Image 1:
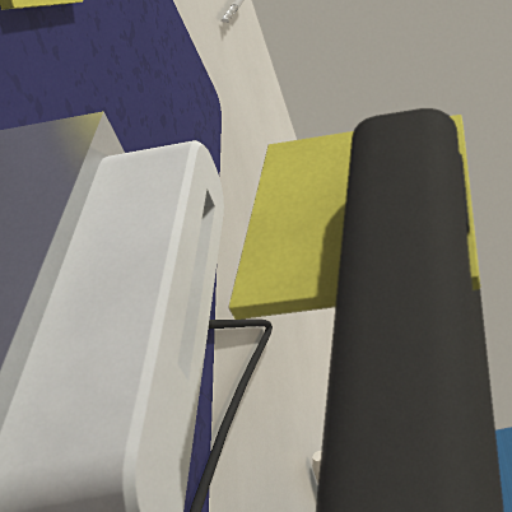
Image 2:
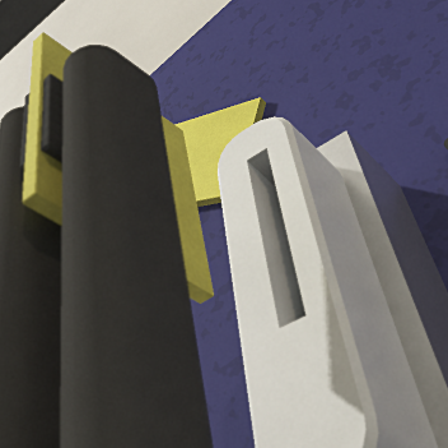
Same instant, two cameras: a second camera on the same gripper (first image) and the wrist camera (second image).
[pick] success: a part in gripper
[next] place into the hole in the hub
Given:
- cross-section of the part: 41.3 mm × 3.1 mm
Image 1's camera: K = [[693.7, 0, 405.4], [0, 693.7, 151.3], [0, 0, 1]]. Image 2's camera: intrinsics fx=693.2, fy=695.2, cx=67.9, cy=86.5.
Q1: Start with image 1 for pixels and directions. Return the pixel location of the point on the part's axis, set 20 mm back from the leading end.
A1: (359, 206)
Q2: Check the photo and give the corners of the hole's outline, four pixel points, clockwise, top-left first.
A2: (207, 187), (215, 206), (188, 382), (177, 363)
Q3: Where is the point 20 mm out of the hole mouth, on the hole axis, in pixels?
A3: (302, 254)
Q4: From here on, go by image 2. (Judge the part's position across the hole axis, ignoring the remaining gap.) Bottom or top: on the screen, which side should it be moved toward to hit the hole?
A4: top
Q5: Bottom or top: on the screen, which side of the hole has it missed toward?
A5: bottom
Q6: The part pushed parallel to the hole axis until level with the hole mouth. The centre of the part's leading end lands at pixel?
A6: (233, 243)
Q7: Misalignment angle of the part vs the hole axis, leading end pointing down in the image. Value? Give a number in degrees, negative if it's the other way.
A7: -6
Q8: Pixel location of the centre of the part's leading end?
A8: (191, 208)
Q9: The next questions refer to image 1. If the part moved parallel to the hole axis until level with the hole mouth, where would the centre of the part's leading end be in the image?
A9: (183, 234)
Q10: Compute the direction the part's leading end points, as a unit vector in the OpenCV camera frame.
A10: [-0.98, 0.15, 0.12]
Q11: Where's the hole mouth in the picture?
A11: (198, 273)
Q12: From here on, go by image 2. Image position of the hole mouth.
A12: (272, 227)
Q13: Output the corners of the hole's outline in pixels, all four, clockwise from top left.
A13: (246, 160), (266, 147), (306, 315), (279, 328)
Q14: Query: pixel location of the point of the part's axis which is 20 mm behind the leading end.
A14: (117, 160)
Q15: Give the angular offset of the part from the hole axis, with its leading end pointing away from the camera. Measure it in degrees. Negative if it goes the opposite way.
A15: 4
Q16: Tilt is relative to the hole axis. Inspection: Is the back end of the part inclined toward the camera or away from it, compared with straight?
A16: The back end is inclined 4° toward the camera.
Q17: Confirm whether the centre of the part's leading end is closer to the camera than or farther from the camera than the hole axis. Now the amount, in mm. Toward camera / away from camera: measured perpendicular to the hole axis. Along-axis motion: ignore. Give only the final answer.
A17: 5.6 mm farther
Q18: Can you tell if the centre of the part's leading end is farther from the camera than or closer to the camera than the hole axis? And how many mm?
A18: 5.6 mm farther
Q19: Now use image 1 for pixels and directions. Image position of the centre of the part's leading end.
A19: (253, 221)
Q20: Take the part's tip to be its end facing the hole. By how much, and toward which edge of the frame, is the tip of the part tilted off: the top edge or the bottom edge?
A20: 2° toward the top edge
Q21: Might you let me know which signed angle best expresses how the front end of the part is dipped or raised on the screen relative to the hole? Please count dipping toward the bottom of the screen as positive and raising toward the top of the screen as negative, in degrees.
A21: -2°
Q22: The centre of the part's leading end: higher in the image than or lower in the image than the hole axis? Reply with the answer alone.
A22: higher
